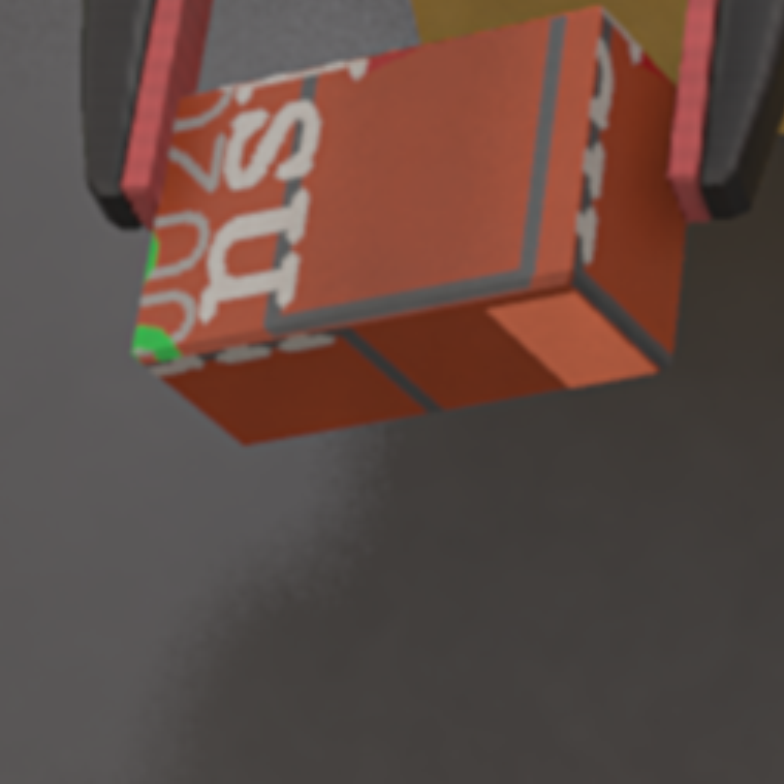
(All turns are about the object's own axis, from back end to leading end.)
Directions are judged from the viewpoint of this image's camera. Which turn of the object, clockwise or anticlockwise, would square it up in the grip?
Clockwise
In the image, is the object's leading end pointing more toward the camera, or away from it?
Toward
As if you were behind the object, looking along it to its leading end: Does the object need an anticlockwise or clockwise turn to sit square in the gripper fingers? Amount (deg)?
16.9° anticlockwise
